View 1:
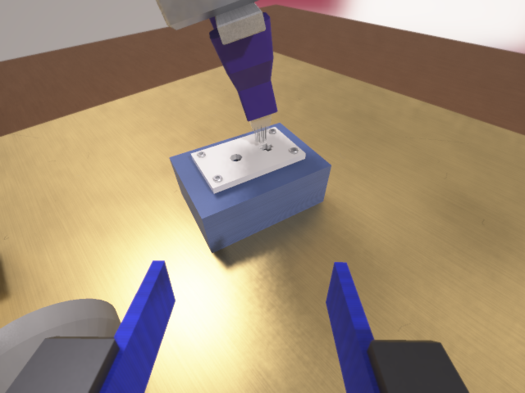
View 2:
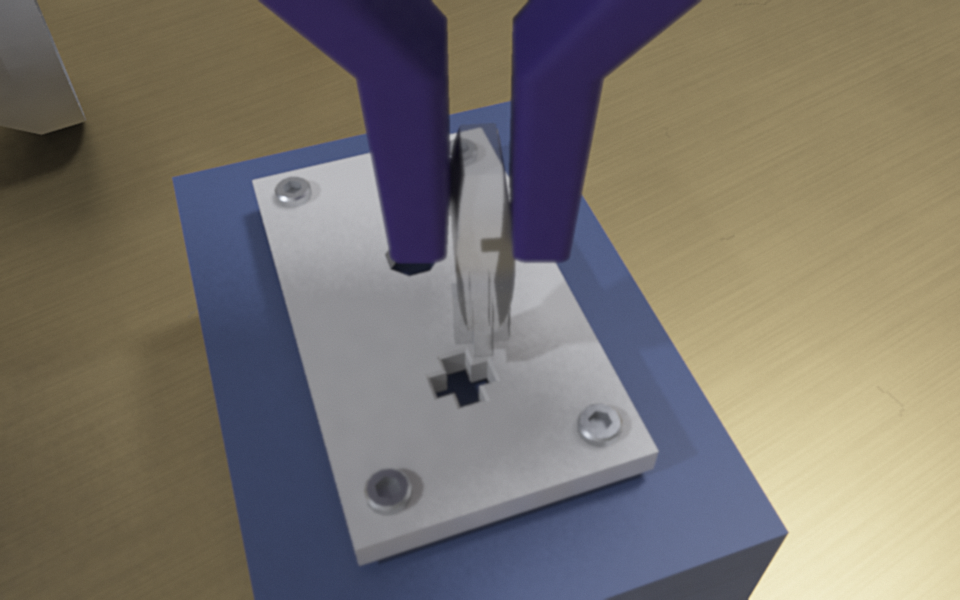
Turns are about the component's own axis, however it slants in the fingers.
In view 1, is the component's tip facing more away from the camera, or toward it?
Away
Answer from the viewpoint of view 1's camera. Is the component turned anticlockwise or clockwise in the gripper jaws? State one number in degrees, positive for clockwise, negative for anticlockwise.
-4.8
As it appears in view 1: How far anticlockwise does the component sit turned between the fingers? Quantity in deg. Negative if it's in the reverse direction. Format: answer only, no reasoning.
4.8
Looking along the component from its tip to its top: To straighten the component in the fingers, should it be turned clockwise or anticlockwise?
Anticlockwise
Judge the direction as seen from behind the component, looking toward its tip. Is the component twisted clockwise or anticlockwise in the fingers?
Anticlockwise
